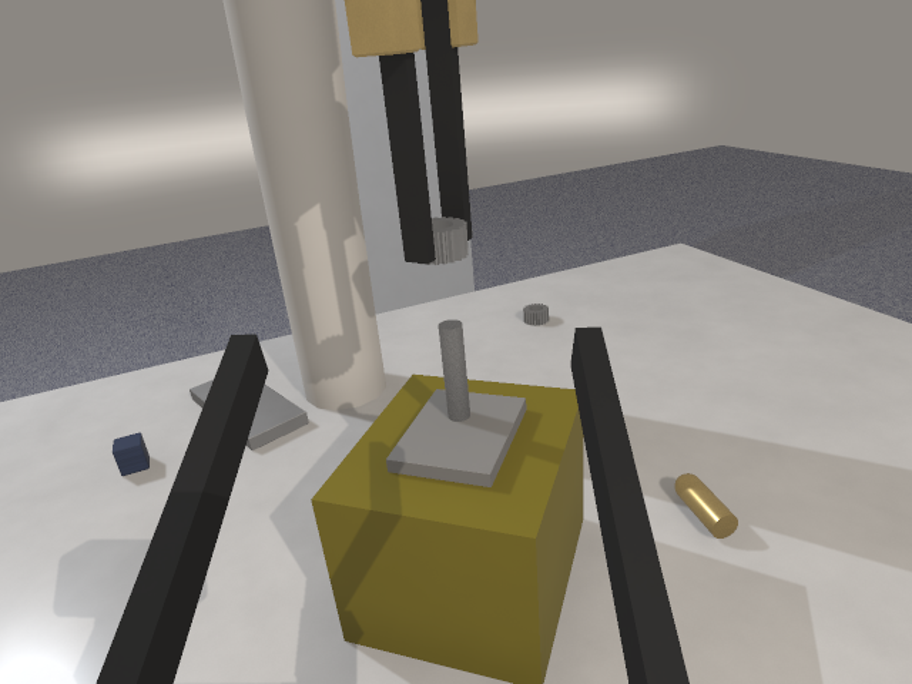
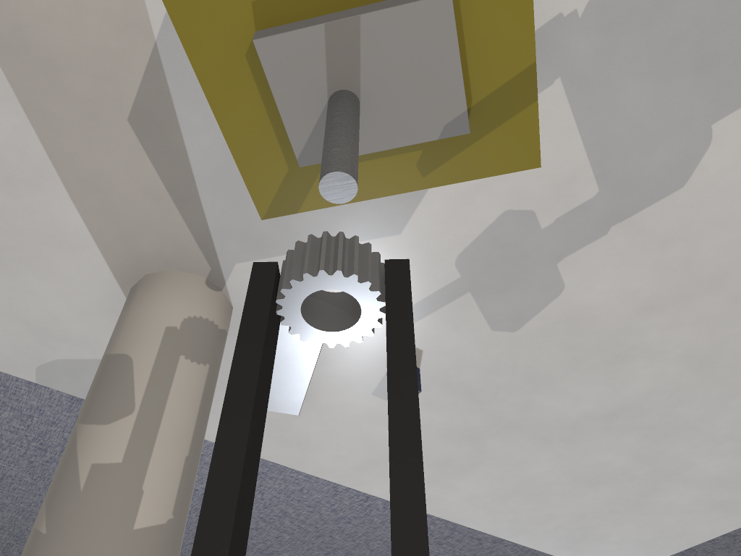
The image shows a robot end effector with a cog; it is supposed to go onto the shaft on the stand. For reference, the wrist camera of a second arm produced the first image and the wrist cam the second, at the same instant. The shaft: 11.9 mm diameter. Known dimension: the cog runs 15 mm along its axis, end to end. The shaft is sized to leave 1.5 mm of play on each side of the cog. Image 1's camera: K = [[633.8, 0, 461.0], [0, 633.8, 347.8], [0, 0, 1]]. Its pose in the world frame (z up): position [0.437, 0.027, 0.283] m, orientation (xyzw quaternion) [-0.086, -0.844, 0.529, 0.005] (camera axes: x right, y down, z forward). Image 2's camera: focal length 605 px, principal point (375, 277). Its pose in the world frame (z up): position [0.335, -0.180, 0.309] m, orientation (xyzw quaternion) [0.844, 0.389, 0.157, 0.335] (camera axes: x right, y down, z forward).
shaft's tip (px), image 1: (450, 324)
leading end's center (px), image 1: (439, 255)
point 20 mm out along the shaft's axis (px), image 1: (446, 286)
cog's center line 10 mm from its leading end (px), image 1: (437, 234)
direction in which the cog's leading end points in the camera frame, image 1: [0.06, 0.89, 0.45]
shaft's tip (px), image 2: (338, 188)
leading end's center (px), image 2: (333, 271)
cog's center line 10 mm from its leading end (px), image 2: (332, 298)
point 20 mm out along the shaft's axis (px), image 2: (335, 229)
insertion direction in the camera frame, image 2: [0.00, -0.69, 0.73]
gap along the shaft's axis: 35 mm
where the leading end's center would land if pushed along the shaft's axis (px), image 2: (339, 193)
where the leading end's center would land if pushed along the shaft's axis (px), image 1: (446, 324)

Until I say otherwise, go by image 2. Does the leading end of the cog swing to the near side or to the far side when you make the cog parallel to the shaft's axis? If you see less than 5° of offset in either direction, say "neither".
neither

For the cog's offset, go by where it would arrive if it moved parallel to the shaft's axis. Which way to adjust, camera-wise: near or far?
Near.

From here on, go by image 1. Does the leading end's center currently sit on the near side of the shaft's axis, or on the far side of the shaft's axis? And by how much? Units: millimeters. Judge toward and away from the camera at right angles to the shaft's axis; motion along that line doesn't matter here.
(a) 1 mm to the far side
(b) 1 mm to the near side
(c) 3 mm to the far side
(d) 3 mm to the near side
a

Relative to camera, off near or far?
Far

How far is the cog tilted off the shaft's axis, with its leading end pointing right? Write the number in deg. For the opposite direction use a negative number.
-1
